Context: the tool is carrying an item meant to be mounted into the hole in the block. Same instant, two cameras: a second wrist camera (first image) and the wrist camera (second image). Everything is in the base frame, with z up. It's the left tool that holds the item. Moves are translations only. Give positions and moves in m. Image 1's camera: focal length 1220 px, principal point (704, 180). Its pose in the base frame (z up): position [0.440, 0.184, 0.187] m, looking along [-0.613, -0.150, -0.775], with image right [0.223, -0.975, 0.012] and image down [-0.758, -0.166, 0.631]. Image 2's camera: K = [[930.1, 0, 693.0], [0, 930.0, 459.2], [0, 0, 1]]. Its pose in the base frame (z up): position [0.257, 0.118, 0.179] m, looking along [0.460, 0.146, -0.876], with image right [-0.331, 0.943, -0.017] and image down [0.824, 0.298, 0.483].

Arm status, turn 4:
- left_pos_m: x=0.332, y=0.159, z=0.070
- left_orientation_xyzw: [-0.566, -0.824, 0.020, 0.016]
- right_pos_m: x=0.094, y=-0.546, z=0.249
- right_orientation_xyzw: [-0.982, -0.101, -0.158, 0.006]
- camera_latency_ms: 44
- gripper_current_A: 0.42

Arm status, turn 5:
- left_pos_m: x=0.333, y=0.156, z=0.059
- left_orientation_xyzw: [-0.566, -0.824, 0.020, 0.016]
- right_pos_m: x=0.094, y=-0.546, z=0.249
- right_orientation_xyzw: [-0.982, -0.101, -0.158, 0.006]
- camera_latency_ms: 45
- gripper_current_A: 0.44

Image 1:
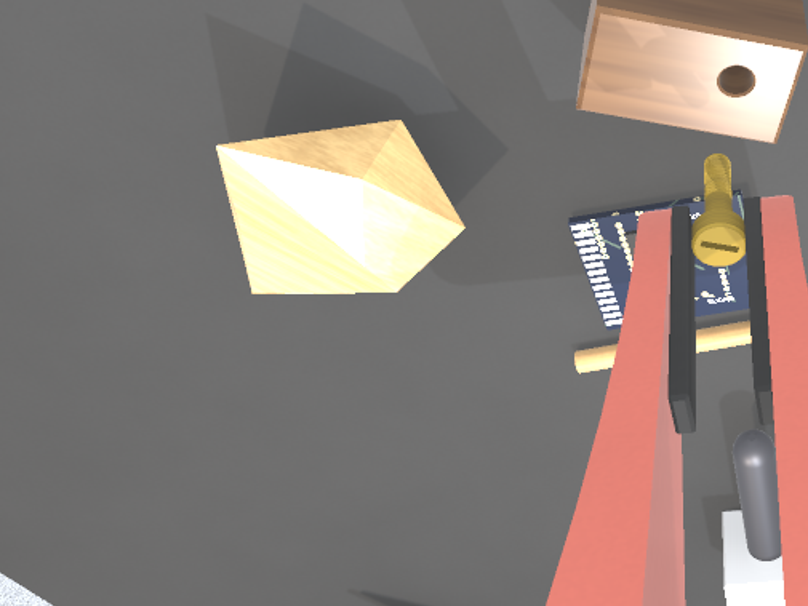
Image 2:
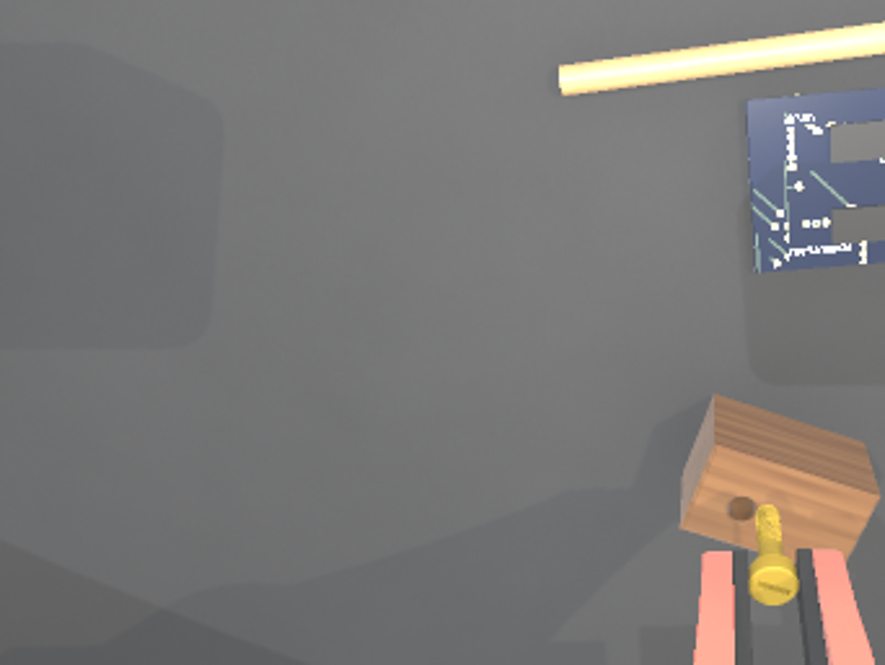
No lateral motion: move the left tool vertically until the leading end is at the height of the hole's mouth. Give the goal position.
x=0.333, y=0.156, z=0.048
